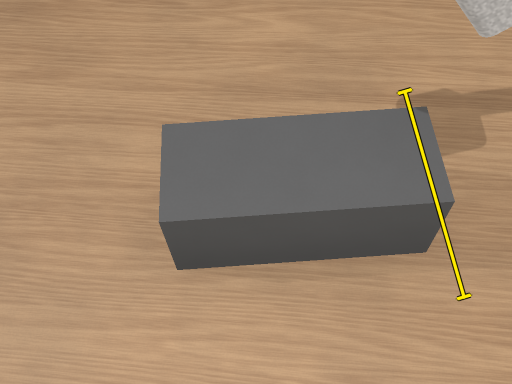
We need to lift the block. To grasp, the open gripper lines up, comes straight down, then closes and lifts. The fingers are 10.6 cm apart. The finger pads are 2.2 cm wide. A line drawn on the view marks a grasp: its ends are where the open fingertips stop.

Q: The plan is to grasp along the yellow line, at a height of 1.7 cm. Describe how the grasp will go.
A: It's held firmly, and lifts cleanly.
